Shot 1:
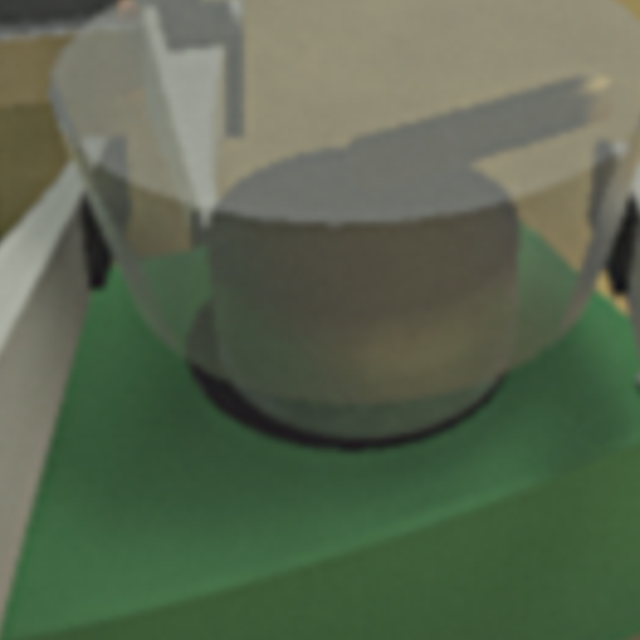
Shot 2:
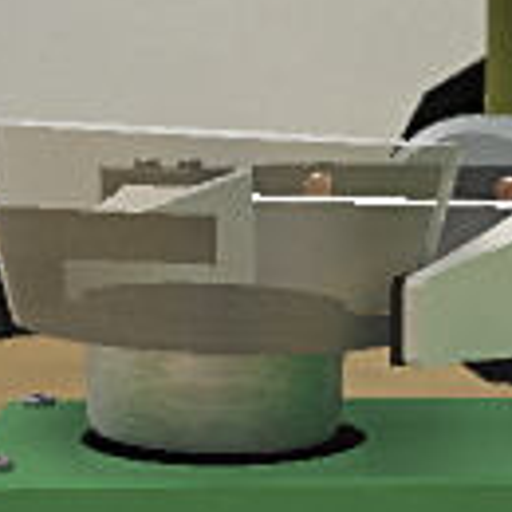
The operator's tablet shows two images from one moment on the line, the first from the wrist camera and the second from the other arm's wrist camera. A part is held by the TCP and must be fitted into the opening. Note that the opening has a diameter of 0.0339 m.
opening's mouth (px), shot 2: (225, 435)
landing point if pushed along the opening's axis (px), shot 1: (366, 348)
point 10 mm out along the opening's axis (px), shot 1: (348, 267)
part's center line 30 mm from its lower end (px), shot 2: (217, 175)
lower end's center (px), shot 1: (366, 343)
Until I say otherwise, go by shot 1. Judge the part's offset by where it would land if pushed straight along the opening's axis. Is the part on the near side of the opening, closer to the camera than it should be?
Yes
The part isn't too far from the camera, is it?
No, it isn't.
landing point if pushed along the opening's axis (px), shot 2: (215, 432)
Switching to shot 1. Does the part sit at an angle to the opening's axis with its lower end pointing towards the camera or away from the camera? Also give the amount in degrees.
0 degrees
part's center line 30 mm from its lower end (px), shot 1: (358, 98)
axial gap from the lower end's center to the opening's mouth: 0.8 mm
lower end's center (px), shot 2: (215, 426)
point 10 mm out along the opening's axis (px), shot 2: (223, 354)
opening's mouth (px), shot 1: (348, 340)
